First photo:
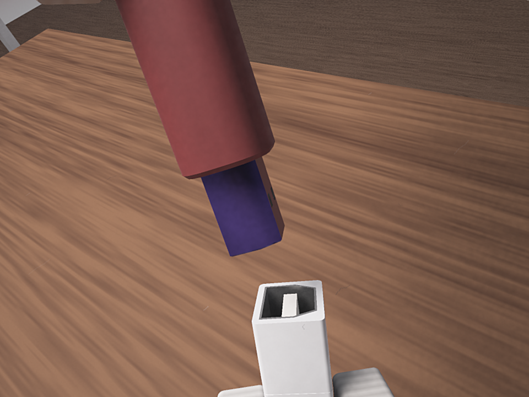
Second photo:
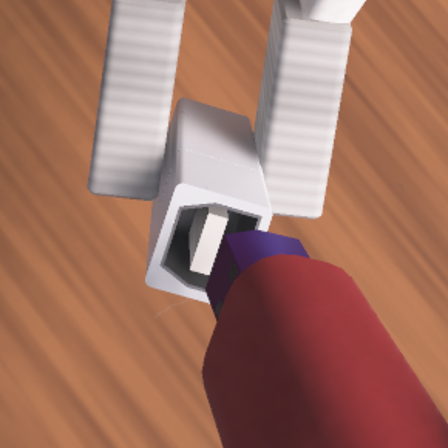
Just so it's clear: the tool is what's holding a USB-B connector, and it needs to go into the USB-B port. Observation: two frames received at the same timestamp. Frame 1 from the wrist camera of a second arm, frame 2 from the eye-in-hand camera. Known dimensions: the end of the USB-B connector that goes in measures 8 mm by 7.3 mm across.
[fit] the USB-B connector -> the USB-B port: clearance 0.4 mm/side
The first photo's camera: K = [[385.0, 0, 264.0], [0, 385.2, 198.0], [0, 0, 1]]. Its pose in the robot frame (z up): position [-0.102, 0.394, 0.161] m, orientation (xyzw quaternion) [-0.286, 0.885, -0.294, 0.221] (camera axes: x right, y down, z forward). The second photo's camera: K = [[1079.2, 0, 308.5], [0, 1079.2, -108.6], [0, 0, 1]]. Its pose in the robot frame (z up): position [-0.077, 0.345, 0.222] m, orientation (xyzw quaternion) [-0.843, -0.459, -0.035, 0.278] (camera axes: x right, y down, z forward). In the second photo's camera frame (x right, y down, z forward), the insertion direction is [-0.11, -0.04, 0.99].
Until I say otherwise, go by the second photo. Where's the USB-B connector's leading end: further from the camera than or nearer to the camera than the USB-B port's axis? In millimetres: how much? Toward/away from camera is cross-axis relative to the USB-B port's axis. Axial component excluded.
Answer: Nearer, 2.0 mm
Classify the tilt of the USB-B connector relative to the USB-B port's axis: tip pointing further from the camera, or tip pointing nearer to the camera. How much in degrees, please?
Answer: Nearer, 7°
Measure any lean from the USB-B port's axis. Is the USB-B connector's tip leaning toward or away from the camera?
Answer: It's leaning toward the camera.
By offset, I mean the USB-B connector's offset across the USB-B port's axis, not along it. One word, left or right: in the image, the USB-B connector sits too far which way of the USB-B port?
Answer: right
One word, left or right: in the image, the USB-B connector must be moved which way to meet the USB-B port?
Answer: left
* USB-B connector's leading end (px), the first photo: (259, 240)
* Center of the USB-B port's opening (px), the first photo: (289, 300)
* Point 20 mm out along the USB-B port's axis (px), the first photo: (272, 180)
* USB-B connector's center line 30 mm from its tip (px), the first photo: (185, 26)
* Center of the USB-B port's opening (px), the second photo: (209, 247)
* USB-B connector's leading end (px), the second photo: (249, 268)
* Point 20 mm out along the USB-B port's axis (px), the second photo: (214, 330)
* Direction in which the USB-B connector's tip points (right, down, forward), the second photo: [-0.27, -0.14, 0.95]
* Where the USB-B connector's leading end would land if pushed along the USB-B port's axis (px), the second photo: (242, 224)
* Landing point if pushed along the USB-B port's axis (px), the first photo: (270, 313)
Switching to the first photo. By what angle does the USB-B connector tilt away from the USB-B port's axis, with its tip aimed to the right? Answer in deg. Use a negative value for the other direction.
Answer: 10
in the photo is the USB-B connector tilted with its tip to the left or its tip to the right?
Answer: right
